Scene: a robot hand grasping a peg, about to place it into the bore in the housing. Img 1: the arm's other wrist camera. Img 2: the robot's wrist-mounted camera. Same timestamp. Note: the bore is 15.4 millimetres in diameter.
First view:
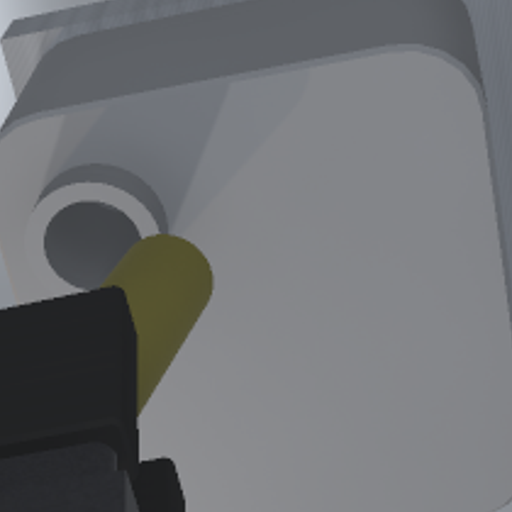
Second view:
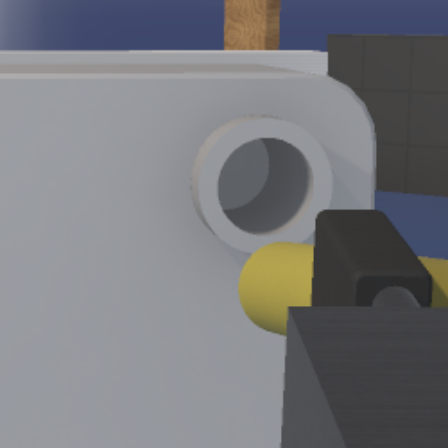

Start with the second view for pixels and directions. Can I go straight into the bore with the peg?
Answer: No. Swing the peg's tail end 7 deg left and 7 deg down in the image, pivoting on its tip. Shift the peg 13.2 mm up in the image. Then slide it straight in.
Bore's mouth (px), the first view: (92, 246)
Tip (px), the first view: (166, 279)
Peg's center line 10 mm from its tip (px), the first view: (148, 305)
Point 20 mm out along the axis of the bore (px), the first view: (70, 307)
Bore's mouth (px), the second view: (265, 187)
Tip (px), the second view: (282, 287)
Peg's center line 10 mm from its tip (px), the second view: (306, 292)
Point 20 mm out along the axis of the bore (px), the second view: (298, 204)
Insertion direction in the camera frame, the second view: [-0.12, -0.19, 0.97]
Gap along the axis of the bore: 14.3 mm
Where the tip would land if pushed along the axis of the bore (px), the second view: (260, 270)
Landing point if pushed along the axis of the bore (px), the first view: (177, 236)
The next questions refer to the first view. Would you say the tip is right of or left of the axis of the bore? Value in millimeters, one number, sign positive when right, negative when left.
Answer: 11.9
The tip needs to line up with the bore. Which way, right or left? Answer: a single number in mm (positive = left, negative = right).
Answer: 11.9
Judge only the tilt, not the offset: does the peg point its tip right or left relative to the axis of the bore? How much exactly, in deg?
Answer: Right, 9 deg
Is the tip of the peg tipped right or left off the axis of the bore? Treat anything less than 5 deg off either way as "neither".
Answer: Right
